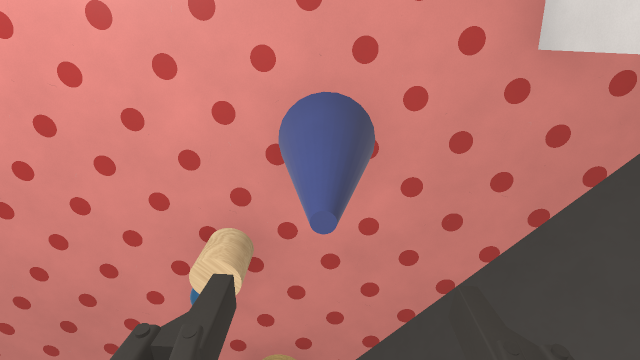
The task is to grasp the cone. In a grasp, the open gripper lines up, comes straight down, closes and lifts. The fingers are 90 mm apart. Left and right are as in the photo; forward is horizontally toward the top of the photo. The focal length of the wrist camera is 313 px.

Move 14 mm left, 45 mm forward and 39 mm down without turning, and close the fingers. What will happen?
A finger catches its edge, and pushes it aside.

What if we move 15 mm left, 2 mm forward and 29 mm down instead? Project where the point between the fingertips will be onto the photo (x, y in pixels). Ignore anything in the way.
(310, 249)

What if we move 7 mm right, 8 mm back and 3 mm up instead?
(360, 316)
